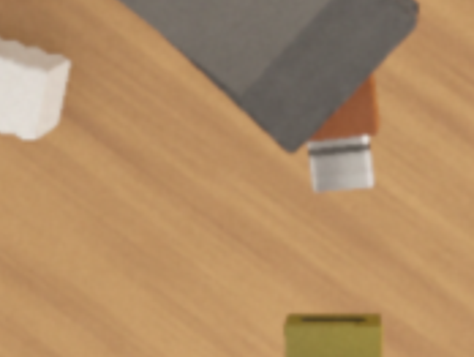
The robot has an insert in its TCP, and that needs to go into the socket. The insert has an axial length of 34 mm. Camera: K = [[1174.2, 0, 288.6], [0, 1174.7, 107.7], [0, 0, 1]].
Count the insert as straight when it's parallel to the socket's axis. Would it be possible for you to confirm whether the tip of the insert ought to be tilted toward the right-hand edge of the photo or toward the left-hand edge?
It ought to be tilted toward the left-hand edge.

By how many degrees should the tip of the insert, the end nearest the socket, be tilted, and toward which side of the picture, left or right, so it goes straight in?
6° to the left

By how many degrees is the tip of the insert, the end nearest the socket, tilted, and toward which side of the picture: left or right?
6° to the right

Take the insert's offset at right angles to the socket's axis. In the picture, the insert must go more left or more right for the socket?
More left

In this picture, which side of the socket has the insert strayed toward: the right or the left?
It has strayed toward the right.

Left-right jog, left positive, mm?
1.4 mm
